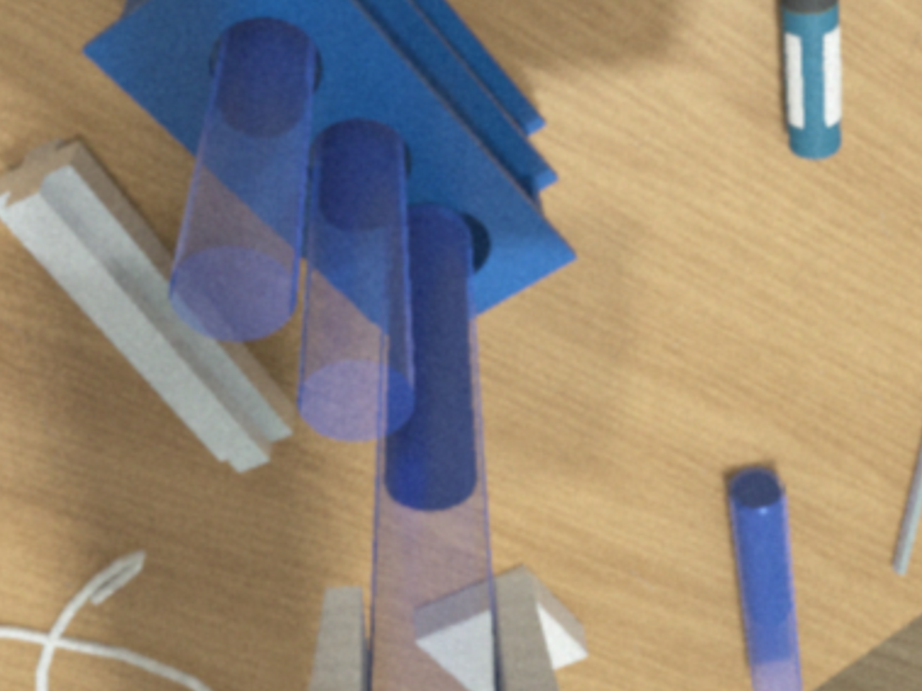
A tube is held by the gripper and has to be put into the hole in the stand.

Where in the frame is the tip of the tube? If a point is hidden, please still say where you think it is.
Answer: (427, 236)
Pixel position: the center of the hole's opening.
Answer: (441, 247)
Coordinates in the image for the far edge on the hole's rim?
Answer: (444, 285)
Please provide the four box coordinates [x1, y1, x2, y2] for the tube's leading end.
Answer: [388, 204, 465, 266]
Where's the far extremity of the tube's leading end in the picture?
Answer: (429, 266)
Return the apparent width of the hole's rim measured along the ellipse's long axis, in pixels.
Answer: 100
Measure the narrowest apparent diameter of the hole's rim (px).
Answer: 77
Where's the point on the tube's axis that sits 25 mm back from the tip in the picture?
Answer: (428, 337)
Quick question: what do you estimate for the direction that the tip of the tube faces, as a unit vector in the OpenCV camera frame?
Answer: [-0.03, -0.55, 0.84]
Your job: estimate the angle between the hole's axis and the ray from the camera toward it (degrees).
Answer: 39.2
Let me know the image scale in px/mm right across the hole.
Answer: 5.9
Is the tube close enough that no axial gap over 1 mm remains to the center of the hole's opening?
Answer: Yes
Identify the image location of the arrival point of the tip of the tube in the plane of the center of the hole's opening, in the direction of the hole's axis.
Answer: (427, 234)
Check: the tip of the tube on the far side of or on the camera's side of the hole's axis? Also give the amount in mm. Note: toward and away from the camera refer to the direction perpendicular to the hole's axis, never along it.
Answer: 3.1 mm to the camera's side
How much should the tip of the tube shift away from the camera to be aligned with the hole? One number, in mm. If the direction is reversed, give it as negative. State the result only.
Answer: 3.1
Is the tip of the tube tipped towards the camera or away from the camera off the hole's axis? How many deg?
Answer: 1.5° away
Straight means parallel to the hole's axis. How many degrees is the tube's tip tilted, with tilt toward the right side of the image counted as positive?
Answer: 1.8°
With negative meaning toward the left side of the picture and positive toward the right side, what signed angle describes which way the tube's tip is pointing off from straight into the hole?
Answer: +1.8°
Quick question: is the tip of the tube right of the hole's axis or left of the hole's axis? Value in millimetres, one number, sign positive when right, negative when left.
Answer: -2.2
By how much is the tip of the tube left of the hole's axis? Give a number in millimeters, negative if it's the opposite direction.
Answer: 2.2
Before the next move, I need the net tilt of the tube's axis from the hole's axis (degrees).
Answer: 2.3
